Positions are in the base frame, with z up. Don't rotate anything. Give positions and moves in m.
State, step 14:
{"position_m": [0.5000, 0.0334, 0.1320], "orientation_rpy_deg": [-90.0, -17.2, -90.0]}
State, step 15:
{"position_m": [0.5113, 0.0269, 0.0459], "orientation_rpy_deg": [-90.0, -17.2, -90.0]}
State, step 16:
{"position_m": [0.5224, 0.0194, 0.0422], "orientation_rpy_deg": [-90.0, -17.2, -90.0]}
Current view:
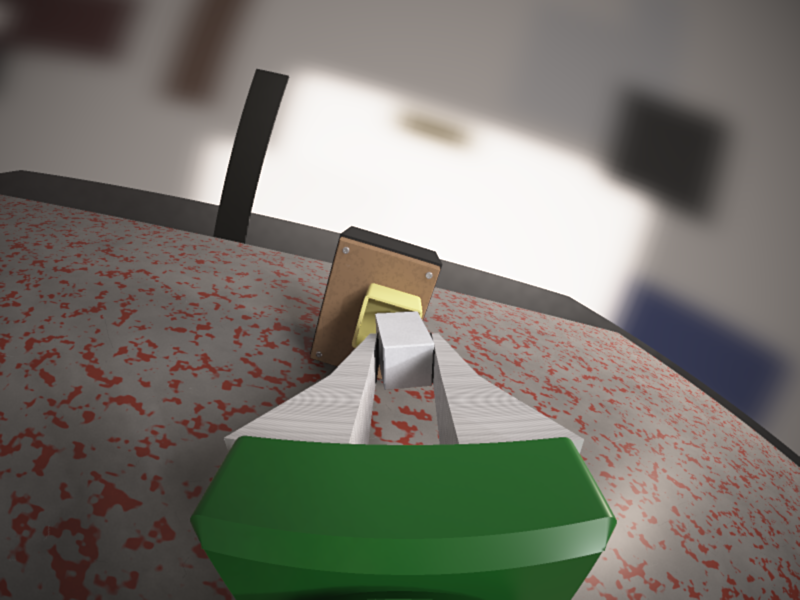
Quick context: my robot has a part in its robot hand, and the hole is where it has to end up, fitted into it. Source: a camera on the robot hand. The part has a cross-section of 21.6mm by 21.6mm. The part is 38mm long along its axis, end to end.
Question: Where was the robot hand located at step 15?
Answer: [0.5113, 0.0269, 0.0459]
